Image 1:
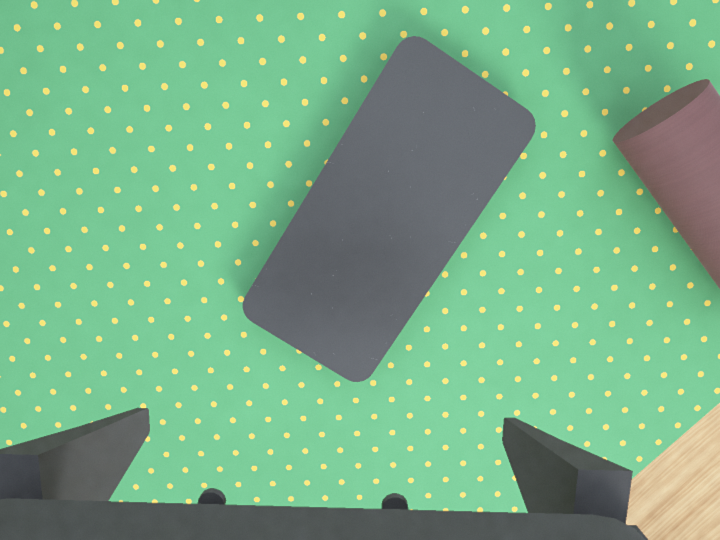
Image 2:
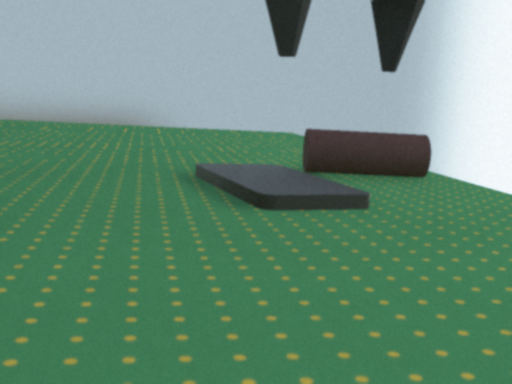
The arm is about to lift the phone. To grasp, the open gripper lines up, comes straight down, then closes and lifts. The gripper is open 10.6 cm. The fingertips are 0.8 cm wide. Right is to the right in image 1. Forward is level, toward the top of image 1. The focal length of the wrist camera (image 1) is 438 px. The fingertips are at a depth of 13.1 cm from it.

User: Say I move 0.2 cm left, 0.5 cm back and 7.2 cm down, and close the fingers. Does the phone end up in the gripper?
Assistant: No.
